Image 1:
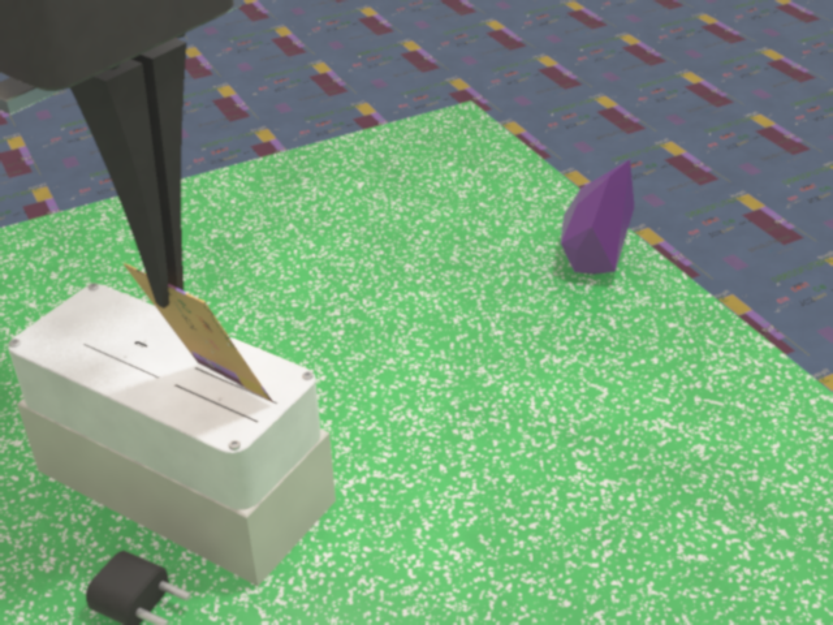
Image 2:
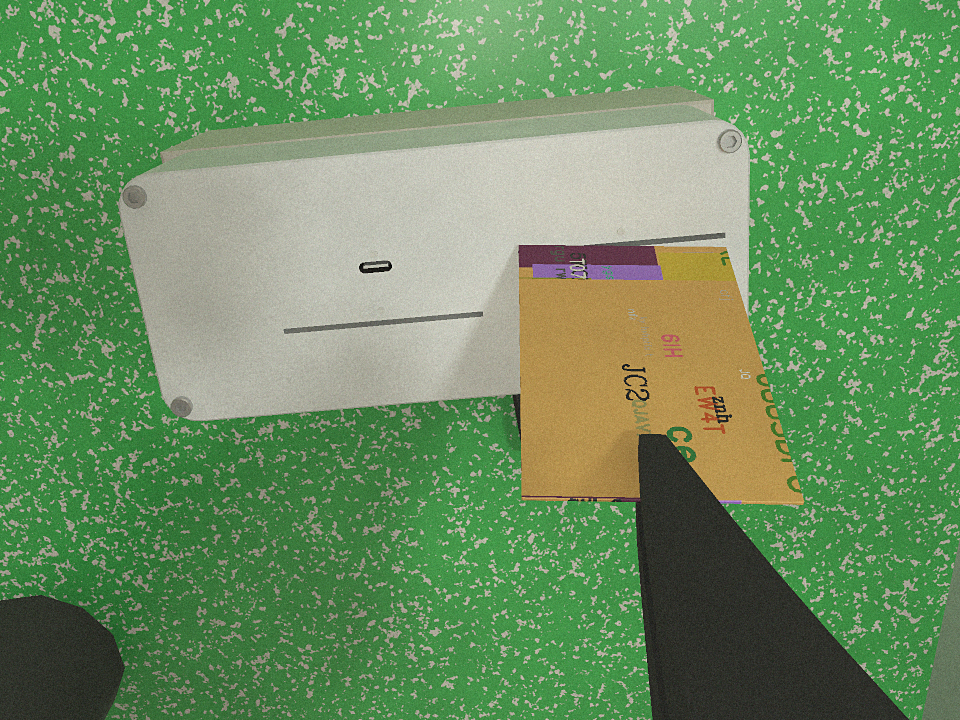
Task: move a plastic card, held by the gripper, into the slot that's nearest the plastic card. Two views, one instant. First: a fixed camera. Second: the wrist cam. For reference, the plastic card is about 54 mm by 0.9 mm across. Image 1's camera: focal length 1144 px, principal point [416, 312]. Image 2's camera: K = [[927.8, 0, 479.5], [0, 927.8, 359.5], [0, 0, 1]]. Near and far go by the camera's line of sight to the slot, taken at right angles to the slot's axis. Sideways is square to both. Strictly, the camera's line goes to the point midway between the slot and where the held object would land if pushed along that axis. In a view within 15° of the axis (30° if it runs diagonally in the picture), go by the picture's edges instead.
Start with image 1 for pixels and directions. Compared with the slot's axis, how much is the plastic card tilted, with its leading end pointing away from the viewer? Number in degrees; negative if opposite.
12
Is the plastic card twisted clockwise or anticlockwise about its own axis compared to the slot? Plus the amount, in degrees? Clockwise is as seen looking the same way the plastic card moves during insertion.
clockwise, 5°
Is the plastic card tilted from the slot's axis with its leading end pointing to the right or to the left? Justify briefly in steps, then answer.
Leading end at [234, 381]
50 mm back along its center line: [195, 327]
If it were straight, that would be at [222, 304]
The difference has a component of 30.2 px to the left
At about 2.1 px/mm, that's 30.2 / 2.1 = 14.4 mm
Its back end leans asin(14.4 / 50) = 17° that way, so its leading end points to the right
So: right
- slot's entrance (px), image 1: [235, 385]
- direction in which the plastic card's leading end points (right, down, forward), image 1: [0.25, 0.57, 0.78]
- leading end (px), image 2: [621, 246]
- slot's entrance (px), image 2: [621, 244]
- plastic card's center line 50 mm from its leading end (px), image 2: [642, 375]
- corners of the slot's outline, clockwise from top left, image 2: [521, 250], [722, 232], [722, 238], [521, 256]
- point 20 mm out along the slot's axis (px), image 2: [633, 264]
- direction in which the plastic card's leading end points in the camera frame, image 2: [0.02, -0.66, 0.75]
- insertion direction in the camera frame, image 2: [0.00, -0.35, 0.94]
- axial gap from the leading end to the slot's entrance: 2.3 mm
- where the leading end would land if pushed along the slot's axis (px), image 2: [620, 244]
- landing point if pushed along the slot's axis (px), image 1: [235, 385]
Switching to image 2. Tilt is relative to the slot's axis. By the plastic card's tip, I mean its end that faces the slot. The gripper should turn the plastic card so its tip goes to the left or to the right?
So the tip goes to the left.
